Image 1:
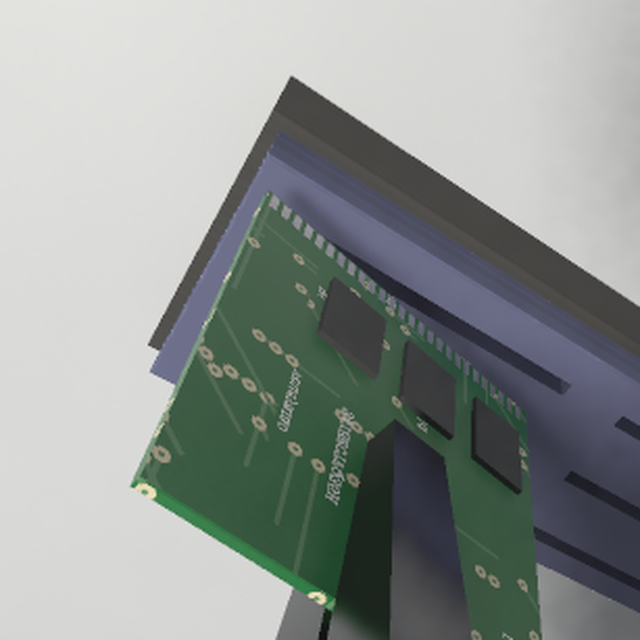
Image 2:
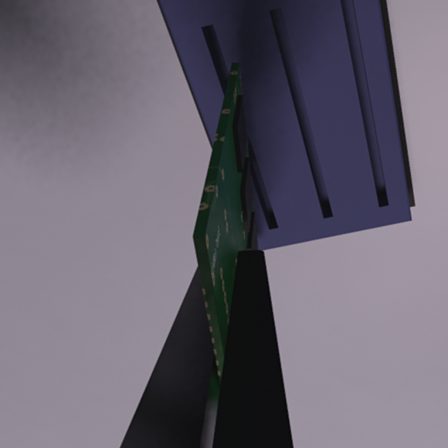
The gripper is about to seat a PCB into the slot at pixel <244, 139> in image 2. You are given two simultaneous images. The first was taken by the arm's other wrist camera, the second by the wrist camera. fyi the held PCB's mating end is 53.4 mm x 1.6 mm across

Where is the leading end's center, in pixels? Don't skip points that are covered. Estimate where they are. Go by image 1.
(405, 313)
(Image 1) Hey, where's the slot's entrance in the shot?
(436, 312)
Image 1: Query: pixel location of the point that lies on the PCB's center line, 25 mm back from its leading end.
(394, 404)
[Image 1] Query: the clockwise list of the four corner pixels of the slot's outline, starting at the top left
(288, 215), (571, 385), (562, 395), (280, 229)
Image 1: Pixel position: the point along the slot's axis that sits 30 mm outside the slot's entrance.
(429, 417)
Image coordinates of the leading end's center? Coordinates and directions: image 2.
(247, 173)
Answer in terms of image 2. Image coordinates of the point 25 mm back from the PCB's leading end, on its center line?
(240, 232)
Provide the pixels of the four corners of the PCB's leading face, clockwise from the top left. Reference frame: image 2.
(232, 65), (239, 65), (259, 259), (253, 259)
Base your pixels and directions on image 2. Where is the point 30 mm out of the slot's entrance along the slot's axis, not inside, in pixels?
(234, 204)
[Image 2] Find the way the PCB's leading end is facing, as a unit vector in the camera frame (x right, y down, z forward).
[-0.04, -0.63, 0.78]
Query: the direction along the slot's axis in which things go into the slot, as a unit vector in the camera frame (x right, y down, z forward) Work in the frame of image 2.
[-0.04, -0.63, 0.78]
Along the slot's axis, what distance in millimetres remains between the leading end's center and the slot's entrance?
6.9 mm
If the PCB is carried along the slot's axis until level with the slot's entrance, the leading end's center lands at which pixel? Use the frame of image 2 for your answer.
(249, 159)
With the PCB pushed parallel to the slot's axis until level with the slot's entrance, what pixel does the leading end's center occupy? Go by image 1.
(407, 292)
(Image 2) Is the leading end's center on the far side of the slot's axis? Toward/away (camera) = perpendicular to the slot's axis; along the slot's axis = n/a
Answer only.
yes
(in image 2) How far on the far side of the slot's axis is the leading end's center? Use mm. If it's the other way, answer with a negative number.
5.4
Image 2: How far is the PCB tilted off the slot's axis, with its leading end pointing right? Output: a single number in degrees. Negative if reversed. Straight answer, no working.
0
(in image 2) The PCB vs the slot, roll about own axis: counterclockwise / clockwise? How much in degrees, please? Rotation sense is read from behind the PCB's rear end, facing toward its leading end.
clockwise, 12°
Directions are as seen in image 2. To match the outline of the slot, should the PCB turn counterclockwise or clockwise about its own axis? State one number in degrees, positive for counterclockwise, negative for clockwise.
12
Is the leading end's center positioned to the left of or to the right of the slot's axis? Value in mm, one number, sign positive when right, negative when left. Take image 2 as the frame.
1.9
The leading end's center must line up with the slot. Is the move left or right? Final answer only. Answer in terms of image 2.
left
